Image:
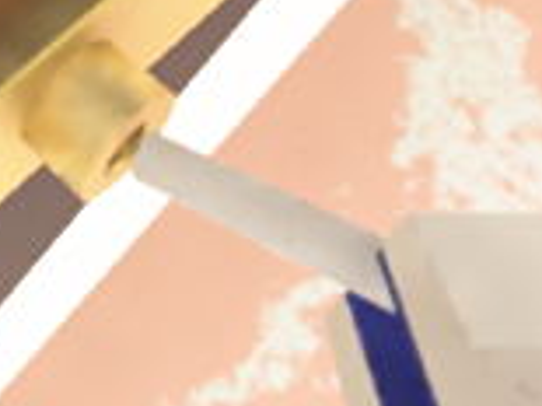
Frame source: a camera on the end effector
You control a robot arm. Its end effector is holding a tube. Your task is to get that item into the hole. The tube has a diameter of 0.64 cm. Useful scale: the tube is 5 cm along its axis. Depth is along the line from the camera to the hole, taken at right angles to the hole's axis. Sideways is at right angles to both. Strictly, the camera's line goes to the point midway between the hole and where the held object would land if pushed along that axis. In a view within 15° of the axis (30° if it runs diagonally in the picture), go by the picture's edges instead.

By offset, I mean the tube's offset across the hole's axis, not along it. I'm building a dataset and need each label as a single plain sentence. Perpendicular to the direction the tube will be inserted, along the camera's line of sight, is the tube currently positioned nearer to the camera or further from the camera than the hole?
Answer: It is positioned nearer to the camera.

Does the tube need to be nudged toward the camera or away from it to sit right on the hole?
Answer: Away from it

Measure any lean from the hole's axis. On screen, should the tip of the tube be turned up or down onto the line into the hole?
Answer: up
